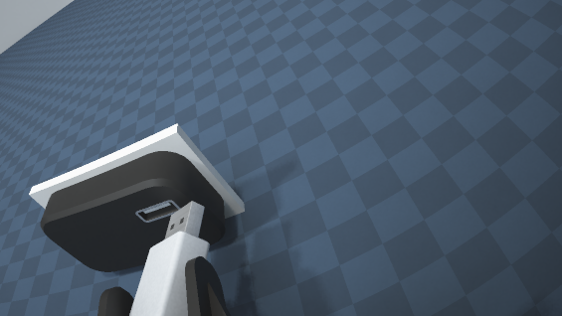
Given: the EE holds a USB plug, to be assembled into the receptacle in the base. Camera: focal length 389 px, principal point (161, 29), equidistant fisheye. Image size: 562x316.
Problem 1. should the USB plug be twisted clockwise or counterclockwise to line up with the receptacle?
clockwise

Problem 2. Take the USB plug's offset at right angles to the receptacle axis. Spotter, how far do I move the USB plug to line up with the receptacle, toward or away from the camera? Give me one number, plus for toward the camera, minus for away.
-6.5 mm

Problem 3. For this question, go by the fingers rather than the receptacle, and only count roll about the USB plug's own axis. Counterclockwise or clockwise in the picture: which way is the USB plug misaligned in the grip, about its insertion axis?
counterclockwise

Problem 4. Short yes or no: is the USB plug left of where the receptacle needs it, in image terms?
No

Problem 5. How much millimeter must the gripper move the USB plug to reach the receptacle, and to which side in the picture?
8.8 mm to the left

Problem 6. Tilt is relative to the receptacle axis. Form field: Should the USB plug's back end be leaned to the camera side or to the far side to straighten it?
The back end should be leaned 7° to the camera side.

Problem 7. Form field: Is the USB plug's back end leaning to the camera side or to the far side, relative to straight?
The back end leans 7° to the far side.

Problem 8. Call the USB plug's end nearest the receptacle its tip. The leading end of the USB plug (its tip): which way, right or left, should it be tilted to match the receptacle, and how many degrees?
Left, 9°

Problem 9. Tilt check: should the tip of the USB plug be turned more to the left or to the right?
left

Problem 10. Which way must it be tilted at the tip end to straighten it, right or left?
left
